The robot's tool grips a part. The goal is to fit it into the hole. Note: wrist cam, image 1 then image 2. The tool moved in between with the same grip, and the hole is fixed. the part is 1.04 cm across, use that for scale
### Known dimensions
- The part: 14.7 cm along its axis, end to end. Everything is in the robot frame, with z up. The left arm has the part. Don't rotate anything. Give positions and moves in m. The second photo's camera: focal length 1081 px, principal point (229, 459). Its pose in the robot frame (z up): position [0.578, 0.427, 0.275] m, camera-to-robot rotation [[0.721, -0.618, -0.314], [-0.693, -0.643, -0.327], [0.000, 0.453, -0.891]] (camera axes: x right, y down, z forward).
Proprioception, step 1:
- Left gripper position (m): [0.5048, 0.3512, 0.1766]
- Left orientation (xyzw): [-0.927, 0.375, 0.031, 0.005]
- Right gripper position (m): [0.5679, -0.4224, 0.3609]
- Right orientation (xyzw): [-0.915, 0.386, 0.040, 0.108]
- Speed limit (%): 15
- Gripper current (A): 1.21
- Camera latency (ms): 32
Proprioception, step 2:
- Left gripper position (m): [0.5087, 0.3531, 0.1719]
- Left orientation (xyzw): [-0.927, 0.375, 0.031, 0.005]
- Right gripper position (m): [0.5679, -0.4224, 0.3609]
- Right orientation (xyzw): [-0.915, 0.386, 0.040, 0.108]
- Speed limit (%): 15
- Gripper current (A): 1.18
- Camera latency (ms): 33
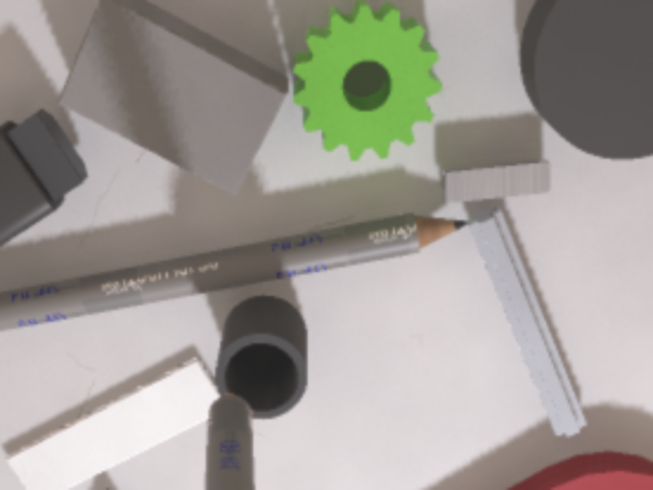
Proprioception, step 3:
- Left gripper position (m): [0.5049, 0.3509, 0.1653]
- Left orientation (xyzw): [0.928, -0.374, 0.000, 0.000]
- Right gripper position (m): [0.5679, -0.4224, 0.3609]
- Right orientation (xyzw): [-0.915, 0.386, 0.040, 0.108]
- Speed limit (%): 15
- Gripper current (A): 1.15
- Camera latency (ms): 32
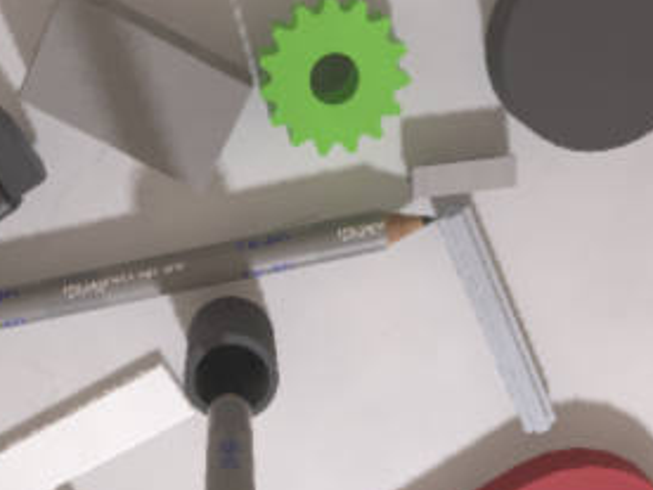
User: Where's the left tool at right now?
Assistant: [0.5049, 0.3509, 0.1653]
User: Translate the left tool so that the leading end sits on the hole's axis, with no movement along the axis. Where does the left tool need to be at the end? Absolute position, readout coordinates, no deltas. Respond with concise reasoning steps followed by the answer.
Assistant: Now at [0.5049, 0.3509, 0.1653]
Move by [0.0023, 0.0019, 0.0000]
x: 0.5049 + 0.0023 = 0.5072
y: 0.3509 + 0.0019 = 0.3528
z: 0.1653 + 0.0000 = 0.1653
So: [0.5072, 0.3528, 0.1653]
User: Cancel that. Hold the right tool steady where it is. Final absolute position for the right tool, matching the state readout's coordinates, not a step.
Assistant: [0.5679, -0.4224, 0.3609]
